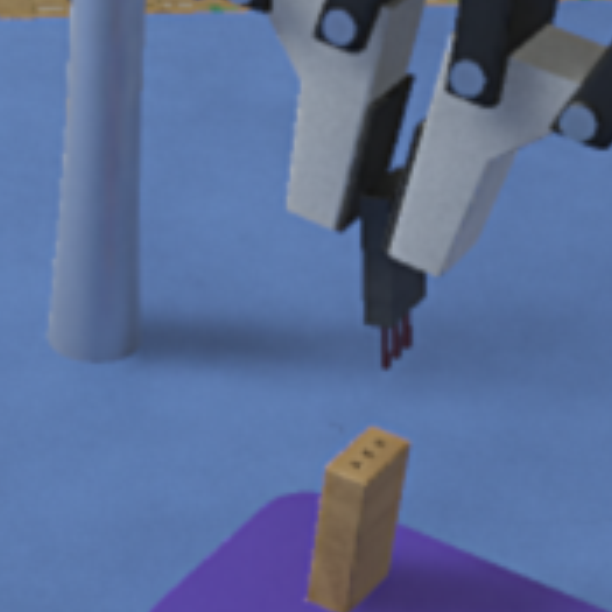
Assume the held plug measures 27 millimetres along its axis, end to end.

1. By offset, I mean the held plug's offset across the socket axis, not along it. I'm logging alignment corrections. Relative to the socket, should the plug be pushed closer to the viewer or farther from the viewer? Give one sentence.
It should be pushed closer to the viewer.

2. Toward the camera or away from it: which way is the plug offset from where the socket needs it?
Away

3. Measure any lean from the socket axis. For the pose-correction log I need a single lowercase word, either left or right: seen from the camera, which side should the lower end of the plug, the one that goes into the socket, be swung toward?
left

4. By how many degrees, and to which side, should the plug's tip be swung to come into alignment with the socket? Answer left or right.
9 degrees, left

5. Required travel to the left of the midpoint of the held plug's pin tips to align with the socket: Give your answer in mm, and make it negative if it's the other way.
1.8

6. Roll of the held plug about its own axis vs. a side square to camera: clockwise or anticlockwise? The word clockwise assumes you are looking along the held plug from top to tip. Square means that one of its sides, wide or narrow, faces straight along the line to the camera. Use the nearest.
Clockwise

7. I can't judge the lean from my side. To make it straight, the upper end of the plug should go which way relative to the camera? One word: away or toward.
toward

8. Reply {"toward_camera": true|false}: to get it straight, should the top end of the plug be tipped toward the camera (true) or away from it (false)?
{"toward_camera": true}

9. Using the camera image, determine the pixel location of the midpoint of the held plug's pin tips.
(396, 357)

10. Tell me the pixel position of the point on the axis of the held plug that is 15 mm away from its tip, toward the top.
(394, 263)

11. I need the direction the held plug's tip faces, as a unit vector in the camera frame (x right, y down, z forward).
[0.13, 0.82, 0.56]

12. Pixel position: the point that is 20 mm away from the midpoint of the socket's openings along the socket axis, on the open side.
(386, 339)

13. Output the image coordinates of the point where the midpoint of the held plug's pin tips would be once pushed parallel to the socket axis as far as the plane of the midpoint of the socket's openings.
(383, 440)

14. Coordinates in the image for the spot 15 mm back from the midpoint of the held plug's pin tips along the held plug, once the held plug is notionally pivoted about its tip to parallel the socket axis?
(411, 267)

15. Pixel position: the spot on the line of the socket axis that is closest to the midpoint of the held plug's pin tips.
(381, 370)
